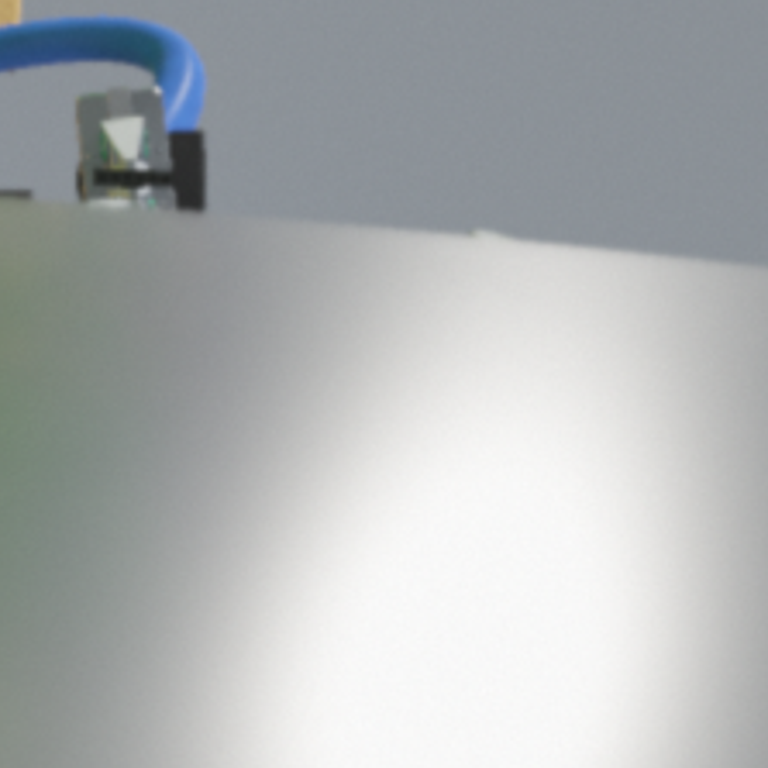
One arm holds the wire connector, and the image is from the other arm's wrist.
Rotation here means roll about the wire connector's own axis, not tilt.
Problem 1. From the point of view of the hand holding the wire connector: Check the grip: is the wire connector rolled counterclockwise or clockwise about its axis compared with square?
counterclockwise
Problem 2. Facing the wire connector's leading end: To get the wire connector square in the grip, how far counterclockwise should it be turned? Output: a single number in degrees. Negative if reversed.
7.7
